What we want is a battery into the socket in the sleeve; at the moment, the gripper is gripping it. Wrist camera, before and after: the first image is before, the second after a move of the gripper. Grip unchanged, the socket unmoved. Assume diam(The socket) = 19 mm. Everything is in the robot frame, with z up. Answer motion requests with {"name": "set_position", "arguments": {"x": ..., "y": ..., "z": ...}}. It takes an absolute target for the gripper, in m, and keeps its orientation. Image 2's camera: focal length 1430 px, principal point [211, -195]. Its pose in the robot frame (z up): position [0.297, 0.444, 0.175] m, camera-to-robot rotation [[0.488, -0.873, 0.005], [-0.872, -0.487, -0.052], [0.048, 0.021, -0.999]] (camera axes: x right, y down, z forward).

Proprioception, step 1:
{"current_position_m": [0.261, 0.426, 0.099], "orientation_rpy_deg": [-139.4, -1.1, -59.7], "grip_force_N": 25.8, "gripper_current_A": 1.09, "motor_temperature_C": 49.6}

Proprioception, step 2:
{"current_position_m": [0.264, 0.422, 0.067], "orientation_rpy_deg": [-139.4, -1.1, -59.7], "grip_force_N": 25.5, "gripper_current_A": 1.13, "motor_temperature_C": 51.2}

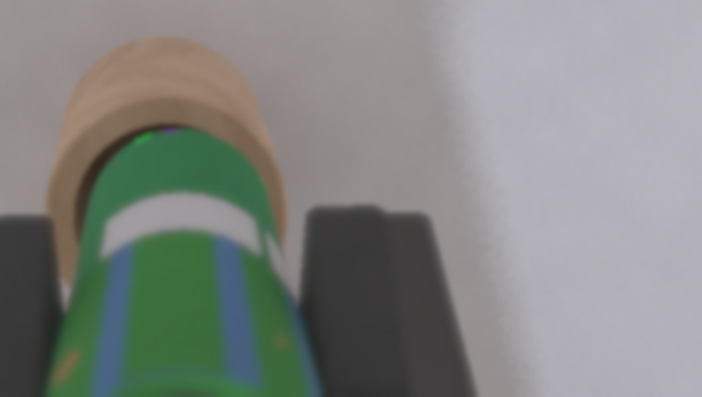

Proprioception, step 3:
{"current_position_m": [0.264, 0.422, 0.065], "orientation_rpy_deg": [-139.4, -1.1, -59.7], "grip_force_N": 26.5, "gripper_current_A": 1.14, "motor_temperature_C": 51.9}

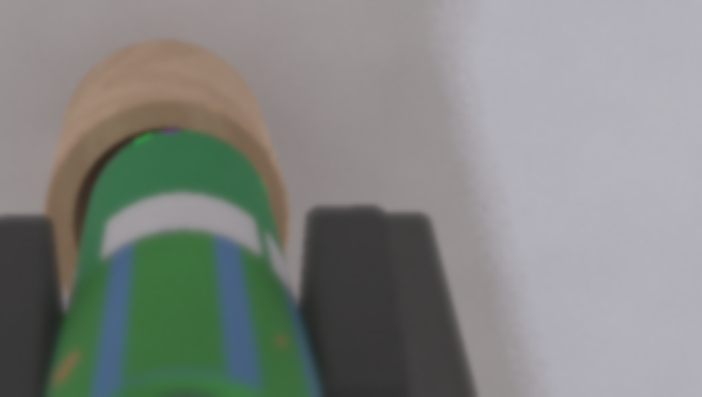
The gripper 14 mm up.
{"name": "set_position", "arguments": {"x": 0.264, "y": 0.422, "z": 0.079}}
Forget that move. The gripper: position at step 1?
[0.261, 0.426, 0.099]
